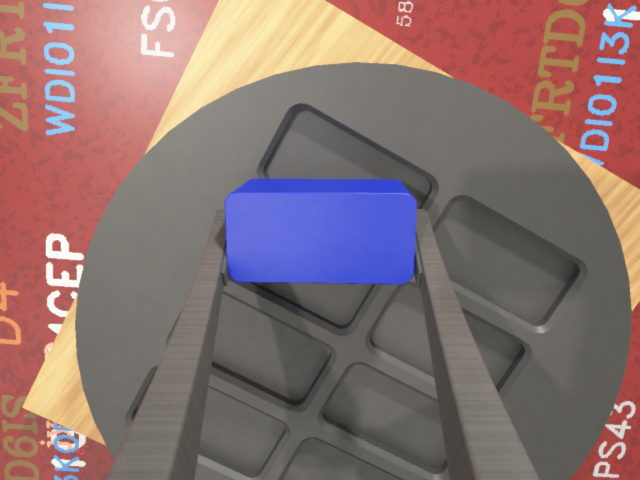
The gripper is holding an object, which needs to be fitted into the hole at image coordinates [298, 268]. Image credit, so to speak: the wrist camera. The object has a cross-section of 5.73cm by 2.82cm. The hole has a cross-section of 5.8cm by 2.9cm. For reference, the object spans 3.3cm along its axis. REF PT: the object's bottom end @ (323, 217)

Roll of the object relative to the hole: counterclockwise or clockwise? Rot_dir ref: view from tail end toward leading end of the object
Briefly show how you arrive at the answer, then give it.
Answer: Across its leading end, its midline runs from (245, 216) to (403, 218)
Matched to the hole, that would run from (254, 178) to (392, 255)
So it's rolled about 29° counterclockwise
So: Counterclockwise
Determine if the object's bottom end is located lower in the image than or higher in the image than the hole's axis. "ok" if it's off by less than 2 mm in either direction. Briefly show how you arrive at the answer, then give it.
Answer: Leading end at (323, 217), hole at (298, 268)
Gap along the axis ≈ 2.0 mm
Pushed straight in, it lands at (323, 216)
Its miss has a component of 52.0 px up in the image
Scale that way ≈ 2.62 px/mm
Offset = 52.0 / 2.62 = 19.8 mm
So: Higher
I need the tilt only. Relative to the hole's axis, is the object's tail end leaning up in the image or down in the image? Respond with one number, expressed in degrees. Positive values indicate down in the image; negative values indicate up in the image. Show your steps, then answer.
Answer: Leading end at (323, 217)
30 mm back along its center line: (320, 236)
If it were straight, that would be at (326, 237)
The difference has a component of 0.7 px up in the image
At about 3.17 px/mm, that's 0.7 / 3.17 = 0.2 mm
Its tail end leans asin(0.2 / 30) = 0° that way
So: 0
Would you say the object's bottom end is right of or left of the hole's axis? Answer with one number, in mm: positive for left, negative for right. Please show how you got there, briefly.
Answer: Leading end at (323, 217), hole at (298, 268)
Gap along the axis ≈ 2.0 mm
Pushed straight in, it lands at (323, 216)
Its miss has a component of 25.5 px right
Scale that way ≈ 2.71 px/mm
Offset = 25.5 / 2.71 = 9.4 mm
So: -9.4
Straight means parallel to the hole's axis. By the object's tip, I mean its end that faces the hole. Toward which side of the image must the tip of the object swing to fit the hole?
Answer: Left
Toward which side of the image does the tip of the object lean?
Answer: Right
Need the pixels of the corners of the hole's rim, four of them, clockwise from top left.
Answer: (247, 198), (384, 271), (346, 334), (211, 265)
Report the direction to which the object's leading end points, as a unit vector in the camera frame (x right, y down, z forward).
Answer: [0.04, -0.21, 0.98]
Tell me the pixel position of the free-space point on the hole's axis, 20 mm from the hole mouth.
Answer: (297, 286)
